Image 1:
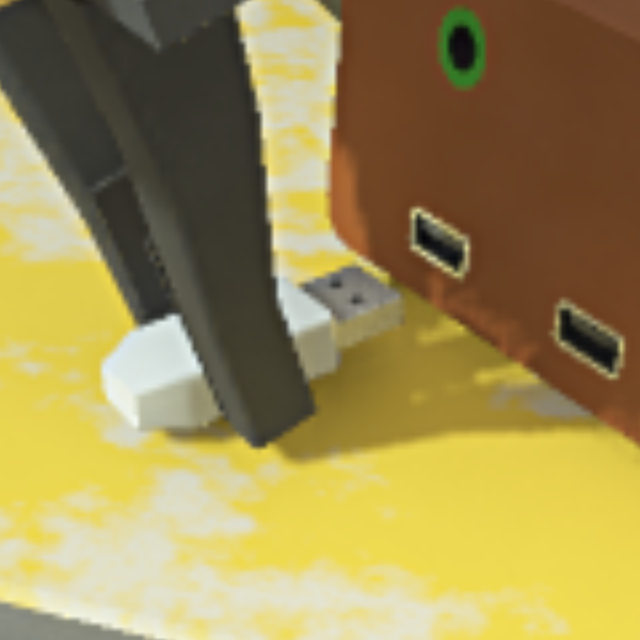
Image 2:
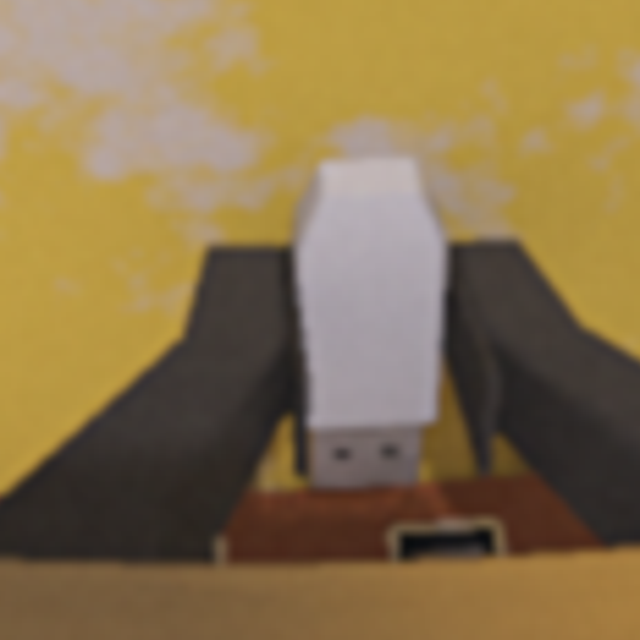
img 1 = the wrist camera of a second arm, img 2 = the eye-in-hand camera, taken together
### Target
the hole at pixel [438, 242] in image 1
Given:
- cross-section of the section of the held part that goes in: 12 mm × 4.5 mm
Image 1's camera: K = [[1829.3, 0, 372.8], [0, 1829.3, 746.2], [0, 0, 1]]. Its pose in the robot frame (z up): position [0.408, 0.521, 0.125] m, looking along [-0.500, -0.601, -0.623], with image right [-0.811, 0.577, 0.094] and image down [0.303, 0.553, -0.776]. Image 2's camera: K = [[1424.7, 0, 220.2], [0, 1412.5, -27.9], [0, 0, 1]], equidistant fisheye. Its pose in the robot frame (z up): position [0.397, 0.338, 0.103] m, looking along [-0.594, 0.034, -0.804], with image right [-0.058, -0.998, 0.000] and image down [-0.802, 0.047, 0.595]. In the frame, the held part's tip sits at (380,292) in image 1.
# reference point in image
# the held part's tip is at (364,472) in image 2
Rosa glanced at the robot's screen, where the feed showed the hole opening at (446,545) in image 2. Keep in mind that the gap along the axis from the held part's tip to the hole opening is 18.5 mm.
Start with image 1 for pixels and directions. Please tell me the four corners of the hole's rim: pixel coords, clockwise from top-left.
(415,211), (465,243), (461,274), (412,242)
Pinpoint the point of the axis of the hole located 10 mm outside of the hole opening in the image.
(384,254)
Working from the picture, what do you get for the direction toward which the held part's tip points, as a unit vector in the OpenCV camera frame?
[0.82, -0.42, 0.38]
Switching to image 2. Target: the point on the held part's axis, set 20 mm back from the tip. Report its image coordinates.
(366,346)
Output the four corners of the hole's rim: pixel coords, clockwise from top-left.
(395,531), (494,525), (498,558), (398,565)
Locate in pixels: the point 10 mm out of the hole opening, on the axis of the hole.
(452,504)
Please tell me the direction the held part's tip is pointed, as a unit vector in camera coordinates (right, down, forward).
[0.05, 0.89, 0.45]
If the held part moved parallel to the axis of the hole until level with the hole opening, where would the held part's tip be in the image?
(361,551)
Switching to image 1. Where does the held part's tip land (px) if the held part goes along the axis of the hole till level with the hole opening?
(482,270)
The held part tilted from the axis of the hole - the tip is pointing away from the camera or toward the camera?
toward
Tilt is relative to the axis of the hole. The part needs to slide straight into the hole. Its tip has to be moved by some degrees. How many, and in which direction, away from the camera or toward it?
5 degrees, away from the camera.
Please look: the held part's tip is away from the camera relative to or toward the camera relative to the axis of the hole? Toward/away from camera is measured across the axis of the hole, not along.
toward
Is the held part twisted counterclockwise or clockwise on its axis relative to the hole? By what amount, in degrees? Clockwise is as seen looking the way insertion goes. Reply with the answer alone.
0°
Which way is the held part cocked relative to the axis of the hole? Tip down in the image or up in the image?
up
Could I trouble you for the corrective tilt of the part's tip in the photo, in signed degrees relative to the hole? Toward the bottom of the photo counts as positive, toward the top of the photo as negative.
+8°
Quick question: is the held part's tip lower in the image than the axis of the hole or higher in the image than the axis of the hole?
lower
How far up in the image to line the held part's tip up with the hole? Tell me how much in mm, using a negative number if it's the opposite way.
5.2
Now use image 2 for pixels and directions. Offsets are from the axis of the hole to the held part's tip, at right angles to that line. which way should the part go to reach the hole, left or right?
right
